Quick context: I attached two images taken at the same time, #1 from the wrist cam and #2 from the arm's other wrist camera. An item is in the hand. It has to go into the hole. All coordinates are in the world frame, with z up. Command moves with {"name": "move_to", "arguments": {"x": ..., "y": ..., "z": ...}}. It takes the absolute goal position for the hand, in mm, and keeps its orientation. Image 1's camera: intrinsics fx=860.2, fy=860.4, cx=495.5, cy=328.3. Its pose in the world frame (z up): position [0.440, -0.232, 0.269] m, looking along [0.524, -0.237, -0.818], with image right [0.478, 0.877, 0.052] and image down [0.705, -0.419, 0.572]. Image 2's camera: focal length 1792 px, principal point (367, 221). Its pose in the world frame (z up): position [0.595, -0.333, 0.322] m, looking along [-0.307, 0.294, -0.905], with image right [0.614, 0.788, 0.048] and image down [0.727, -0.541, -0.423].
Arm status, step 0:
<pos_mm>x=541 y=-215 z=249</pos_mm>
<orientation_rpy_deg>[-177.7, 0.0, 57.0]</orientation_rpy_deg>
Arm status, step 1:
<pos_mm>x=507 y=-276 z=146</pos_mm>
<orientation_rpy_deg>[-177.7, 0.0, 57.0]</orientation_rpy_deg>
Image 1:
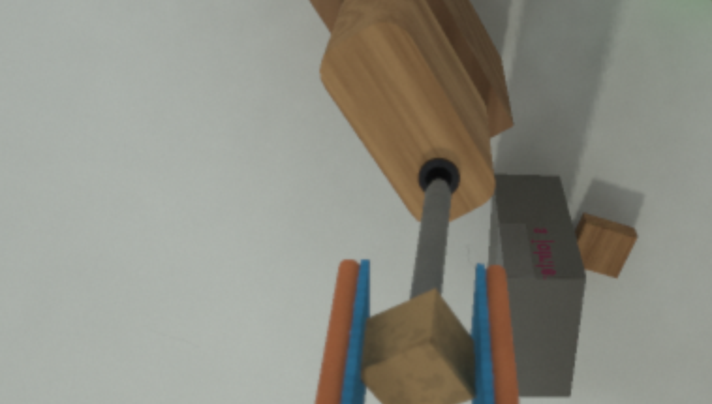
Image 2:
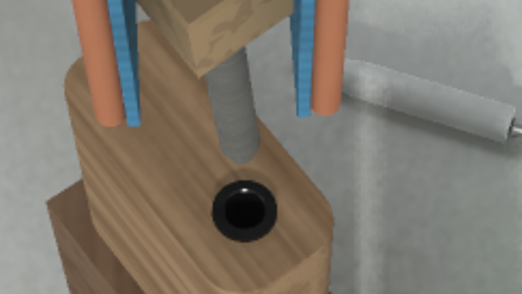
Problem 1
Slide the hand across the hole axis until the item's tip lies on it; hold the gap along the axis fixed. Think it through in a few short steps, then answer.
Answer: Now at x=507 y=-276 z=146
Move by x=3 y=-2 z=0
x: 507 + 3 = 510
y: -276 - 2 = -278
z: 146 + 0 = 146
Answer: {"name": "move_to", "arguments": {"x": 510, "y": -278, "z": 146}}
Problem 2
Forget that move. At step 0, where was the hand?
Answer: x=541 y=-215 z=249
